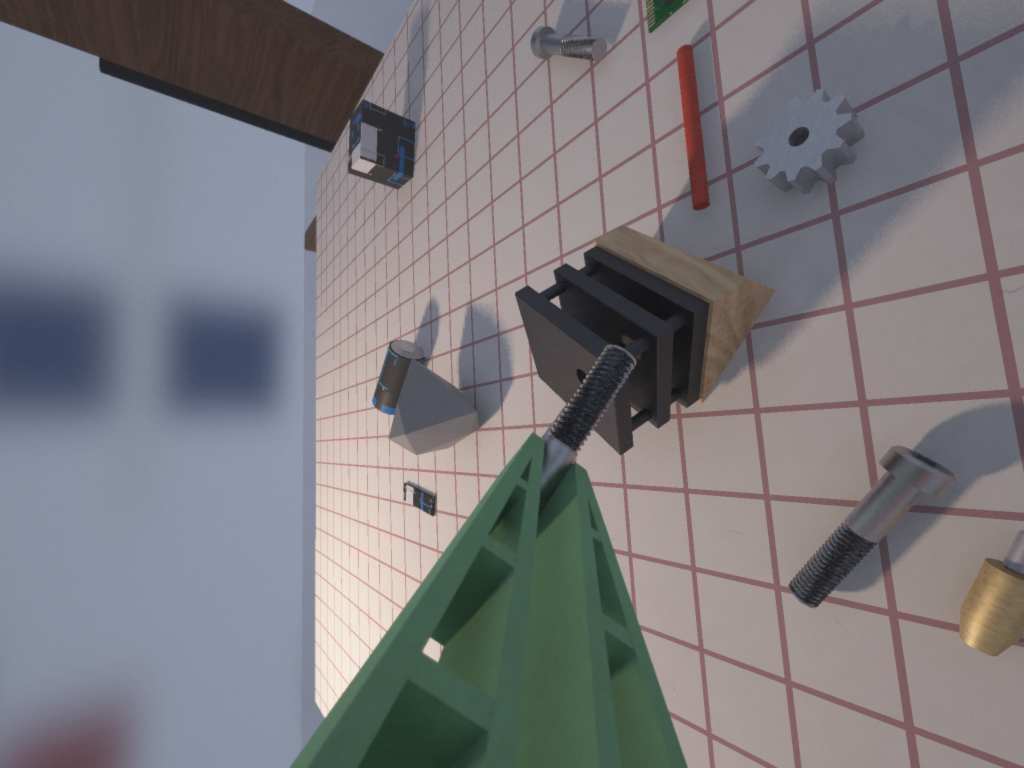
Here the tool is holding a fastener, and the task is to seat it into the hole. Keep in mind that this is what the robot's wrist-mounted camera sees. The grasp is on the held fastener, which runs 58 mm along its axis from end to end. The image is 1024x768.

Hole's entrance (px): [585, 381]
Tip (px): [621, 354]
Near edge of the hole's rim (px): [589, 378]
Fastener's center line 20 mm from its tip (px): [582, 413]
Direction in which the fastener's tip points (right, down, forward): [0.56, -0.81, 0.18]
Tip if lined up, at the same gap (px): [579, 385]
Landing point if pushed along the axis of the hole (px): [629, 349]
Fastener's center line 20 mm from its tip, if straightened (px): [563, 392]

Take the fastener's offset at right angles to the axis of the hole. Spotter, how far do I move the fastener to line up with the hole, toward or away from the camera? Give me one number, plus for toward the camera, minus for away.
-43 mm

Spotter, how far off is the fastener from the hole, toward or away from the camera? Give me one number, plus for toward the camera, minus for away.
+43 mm

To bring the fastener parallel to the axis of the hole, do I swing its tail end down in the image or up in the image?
Up

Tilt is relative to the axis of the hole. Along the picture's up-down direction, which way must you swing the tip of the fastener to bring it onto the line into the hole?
Downward
